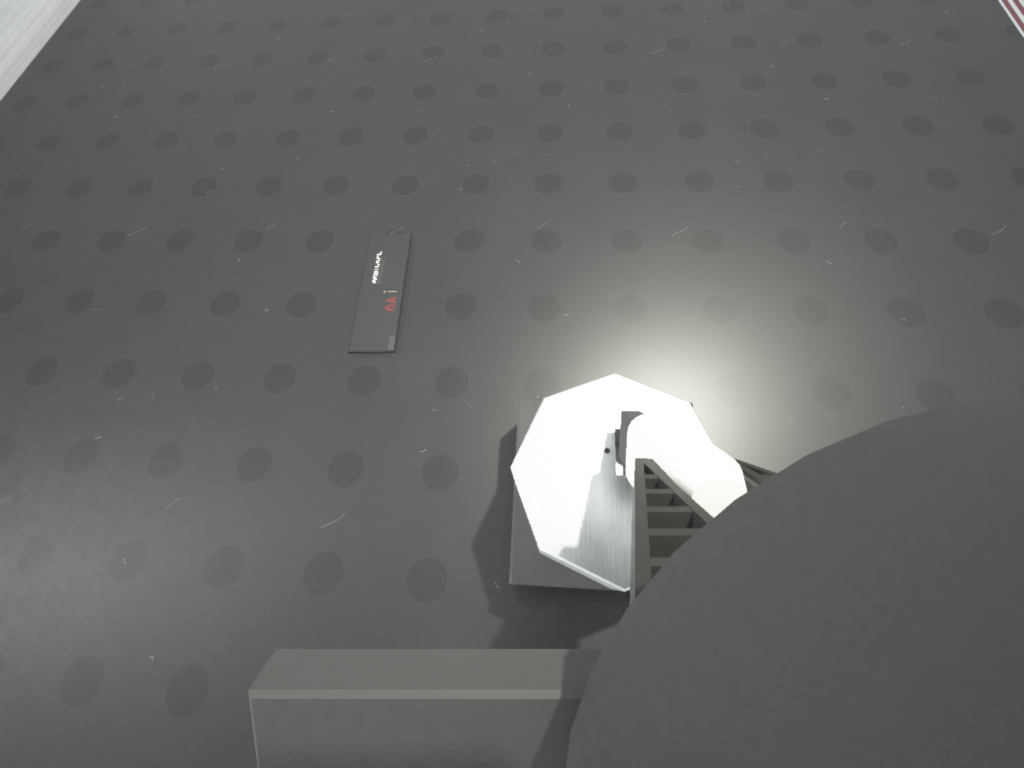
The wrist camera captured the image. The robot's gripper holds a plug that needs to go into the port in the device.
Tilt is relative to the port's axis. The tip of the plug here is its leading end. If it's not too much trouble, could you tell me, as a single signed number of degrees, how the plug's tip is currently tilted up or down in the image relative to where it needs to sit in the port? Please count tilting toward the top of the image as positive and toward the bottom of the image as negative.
+34°
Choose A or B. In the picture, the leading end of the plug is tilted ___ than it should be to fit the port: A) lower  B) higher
B
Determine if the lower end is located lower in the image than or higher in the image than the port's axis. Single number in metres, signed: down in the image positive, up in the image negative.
-0.005
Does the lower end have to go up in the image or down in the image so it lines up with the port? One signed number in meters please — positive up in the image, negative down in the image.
-0.005
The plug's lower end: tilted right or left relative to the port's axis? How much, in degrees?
3° left
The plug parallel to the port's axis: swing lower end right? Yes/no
Yes
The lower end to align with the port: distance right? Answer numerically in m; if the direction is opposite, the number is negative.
-0.001
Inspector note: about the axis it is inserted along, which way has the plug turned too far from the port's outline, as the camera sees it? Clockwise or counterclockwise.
counterclockwise
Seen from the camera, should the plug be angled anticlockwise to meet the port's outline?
No
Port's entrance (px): [631, 451]
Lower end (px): [634, 433]
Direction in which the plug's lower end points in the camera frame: [0.00, -0.17, 0.98]
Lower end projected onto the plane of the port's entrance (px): [631, 438]
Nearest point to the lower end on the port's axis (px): [634, 446]
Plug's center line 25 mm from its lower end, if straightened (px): [652, 406]
